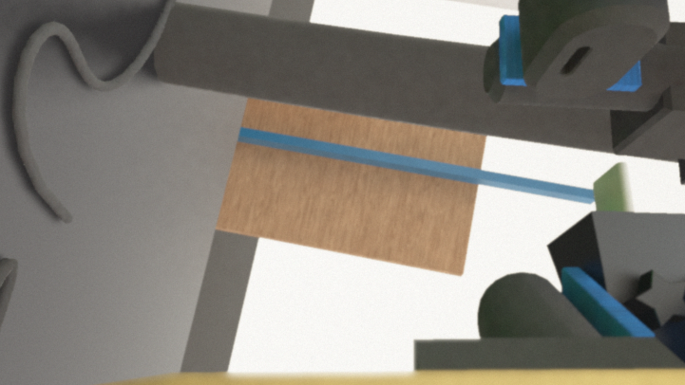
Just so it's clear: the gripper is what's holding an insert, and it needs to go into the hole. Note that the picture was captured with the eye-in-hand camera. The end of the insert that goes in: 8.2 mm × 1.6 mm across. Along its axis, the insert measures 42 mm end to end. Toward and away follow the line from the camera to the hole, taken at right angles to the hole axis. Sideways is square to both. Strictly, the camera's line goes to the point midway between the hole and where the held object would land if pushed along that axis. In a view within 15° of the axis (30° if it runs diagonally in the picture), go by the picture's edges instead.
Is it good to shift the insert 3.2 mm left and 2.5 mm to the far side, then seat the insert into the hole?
Not yet. Tilt the insert's tail end 3° to the far side, pivoting on its tip. Then make that move, and slide it straight in.
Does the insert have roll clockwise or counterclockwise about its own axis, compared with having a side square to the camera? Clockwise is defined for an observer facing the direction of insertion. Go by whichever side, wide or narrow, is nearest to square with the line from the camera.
clockwise
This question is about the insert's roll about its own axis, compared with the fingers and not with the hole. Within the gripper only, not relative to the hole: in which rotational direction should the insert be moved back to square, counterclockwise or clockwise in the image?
Counterclockwise
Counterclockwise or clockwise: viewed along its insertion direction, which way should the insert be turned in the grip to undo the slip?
It should be turned counterclockwise in the grip.
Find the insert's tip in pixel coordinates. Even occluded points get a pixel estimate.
(609, 173)
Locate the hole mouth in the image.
(574, 62)
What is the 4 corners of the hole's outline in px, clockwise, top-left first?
(579, 47), (592, 47), (568, 75), (557, 75)
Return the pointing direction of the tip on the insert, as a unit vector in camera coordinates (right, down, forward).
[0.01, -0.96, 0.29]
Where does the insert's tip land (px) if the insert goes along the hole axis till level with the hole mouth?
(596, 49)
